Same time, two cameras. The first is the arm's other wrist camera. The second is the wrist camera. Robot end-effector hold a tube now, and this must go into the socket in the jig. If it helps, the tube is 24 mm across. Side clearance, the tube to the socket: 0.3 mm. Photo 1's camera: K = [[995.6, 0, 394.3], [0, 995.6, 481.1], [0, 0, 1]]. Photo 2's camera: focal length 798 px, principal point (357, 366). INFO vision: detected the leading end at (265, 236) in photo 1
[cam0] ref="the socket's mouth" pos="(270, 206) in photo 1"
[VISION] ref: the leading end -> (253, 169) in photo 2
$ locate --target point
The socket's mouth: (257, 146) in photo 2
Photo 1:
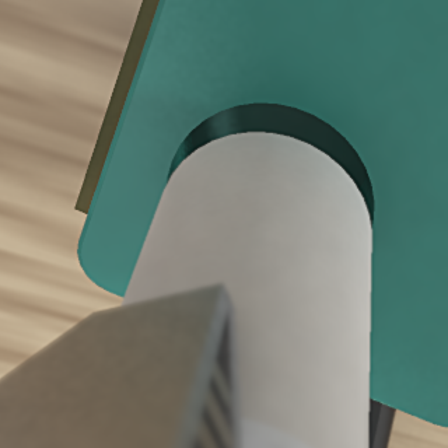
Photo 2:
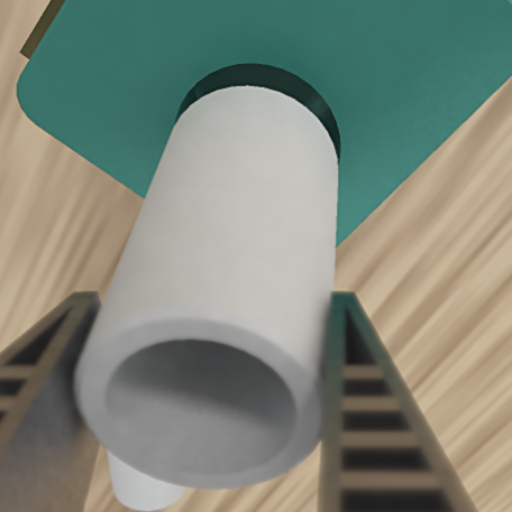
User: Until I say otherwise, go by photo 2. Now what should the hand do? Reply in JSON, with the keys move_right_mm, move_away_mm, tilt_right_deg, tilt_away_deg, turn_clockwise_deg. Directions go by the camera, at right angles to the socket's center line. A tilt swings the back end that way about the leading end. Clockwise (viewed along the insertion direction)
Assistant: {"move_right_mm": 0.0, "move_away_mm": 0.0, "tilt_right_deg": 0, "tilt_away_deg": 0, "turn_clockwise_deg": 0}
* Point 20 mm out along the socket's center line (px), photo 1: (254, 294)
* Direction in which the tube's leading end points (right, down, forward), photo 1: [-0.01, -0.66, 0.75]
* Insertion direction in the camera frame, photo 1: [-0.01, -0.66, 0.75]
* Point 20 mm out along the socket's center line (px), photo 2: (243, 215)
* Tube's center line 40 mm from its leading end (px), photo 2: (214, 351)
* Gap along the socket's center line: 7 mm
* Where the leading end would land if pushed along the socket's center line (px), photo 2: (258, 146)
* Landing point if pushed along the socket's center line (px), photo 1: (271, 206)

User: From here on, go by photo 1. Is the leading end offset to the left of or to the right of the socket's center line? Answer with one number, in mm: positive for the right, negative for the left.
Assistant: 0

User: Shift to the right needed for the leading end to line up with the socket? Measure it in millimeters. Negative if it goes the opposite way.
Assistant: 0
